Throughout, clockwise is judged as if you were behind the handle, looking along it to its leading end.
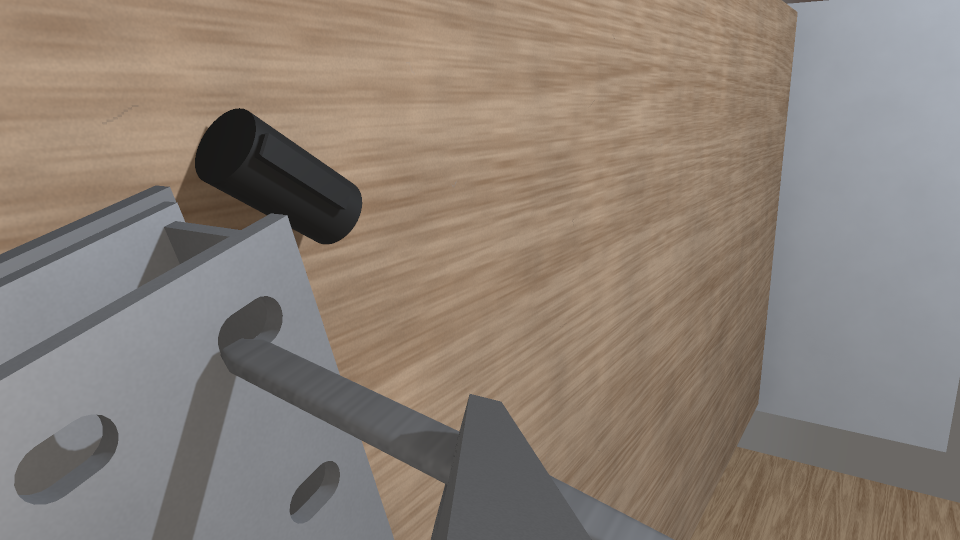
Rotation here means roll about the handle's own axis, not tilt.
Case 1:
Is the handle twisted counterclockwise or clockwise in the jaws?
Counterclockwise
